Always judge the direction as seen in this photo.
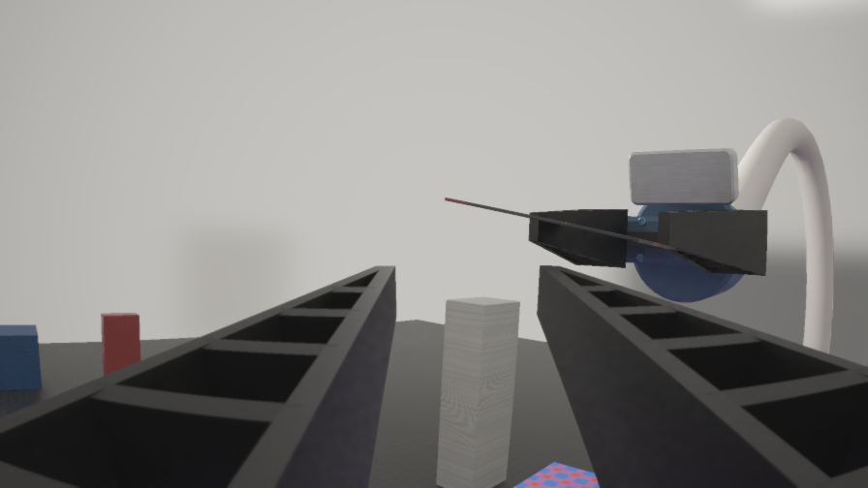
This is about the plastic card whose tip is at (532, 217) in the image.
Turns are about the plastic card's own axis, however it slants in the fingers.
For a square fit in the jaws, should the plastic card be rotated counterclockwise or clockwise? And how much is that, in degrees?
Counterclockwise, 10°

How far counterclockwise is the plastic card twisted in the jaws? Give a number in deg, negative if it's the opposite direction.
-10
